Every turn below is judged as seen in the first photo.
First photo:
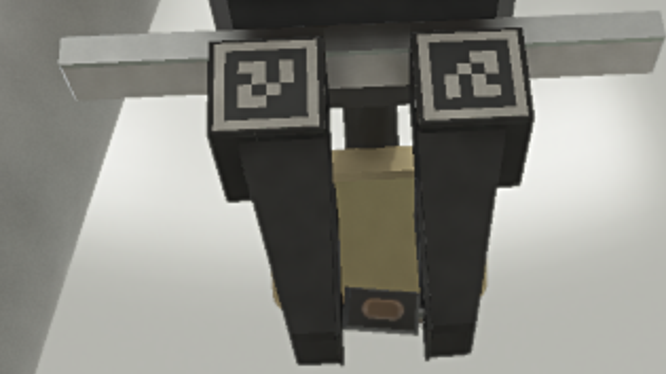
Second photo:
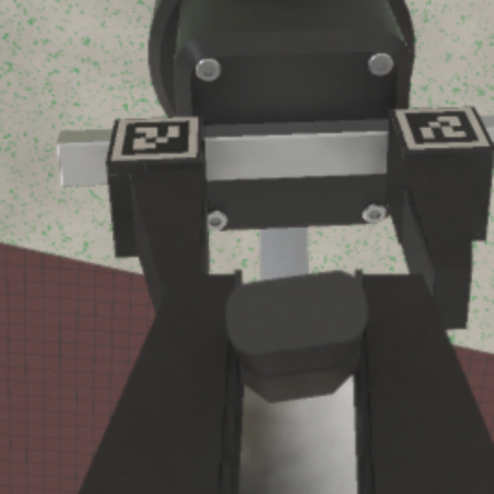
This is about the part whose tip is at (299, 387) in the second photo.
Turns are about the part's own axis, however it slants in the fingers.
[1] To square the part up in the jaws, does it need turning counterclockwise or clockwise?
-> counterclockwise
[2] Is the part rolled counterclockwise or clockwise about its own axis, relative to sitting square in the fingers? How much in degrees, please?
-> clockwise, 8°
